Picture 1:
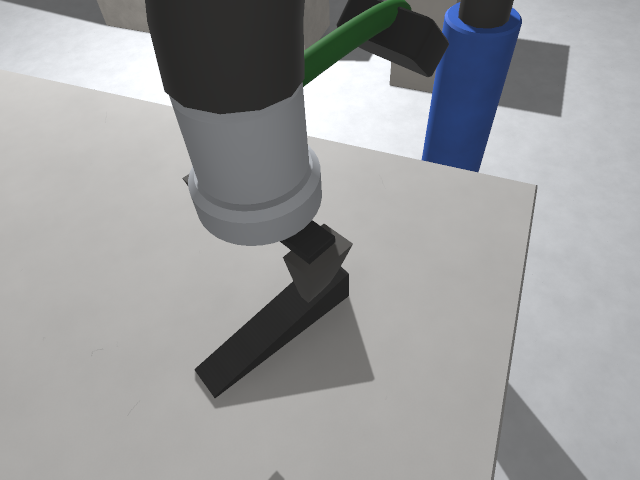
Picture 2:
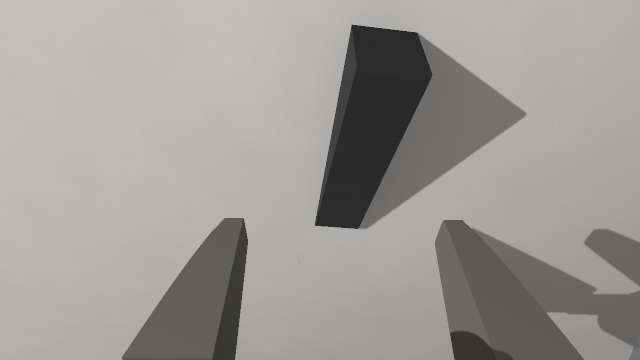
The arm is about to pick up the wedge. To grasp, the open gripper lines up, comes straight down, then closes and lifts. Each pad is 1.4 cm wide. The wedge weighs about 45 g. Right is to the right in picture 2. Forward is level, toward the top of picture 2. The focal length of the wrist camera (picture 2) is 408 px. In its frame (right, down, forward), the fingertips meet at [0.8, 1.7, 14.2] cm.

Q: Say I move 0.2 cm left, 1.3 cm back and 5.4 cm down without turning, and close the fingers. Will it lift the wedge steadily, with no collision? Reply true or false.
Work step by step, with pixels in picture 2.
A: Open fingertips: [260, 152] and [405, 153]
Their height above the table: 0.8 cm
Way in: clear.
The fingers overlap it by 1.1 cm from their tips.
Width at the pads: 2.7 cm
Once gripped, the pads press on it about 5° from head-on.
Weight: about 45 g
Center of mass: [363, 134], 1.3 cm horizontally from the middle of where it's gripped
The pads can hold that.
Answer: true
